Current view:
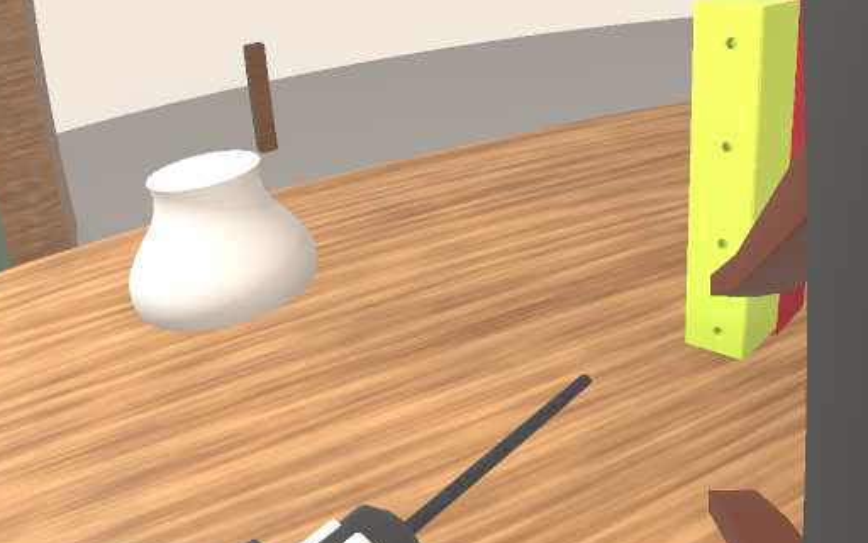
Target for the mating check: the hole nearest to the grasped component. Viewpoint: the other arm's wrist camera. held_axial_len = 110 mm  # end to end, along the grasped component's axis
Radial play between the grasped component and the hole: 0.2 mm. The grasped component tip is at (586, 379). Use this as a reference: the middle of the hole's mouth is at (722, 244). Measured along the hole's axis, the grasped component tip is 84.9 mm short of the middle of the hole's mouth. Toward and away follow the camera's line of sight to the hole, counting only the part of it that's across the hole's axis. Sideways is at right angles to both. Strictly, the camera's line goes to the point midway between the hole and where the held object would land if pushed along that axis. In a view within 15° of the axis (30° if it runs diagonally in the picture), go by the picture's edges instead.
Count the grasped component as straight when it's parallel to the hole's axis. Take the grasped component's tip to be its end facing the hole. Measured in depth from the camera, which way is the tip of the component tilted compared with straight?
Toward the camera
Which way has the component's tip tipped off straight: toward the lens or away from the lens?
Toward the lens, by 2°.
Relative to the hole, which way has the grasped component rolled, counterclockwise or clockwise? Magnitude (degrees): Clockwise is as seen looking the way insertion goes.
Hard to tell from this view: somewhere between 8° clockwise and 37° counterclockwise. A closer look or another angle would help.
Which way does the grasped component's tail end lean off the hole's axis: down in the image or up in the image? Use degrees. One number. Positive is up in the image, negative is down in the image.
-1
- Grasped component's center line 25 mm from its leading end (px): (524, 431)
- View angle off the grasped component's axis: 49°
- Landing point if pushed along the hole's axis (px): (734, 258)
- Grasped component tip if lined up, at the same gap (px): (571, 361)
